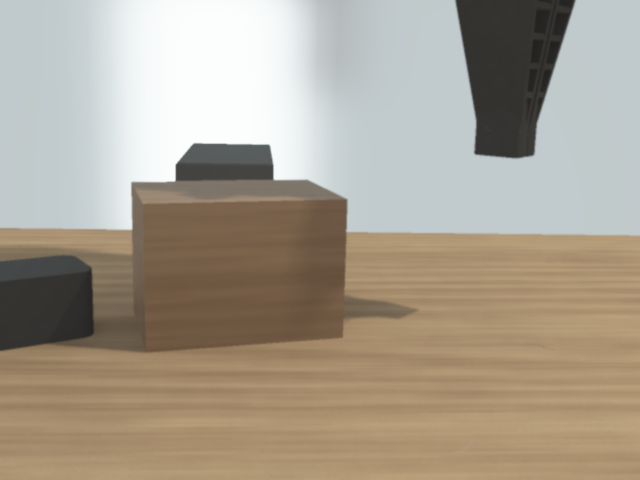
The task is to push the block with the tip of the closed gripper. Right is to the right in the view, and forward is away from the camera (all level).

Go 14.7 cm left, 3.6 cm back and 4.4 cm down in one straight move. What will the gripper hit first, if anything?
The block
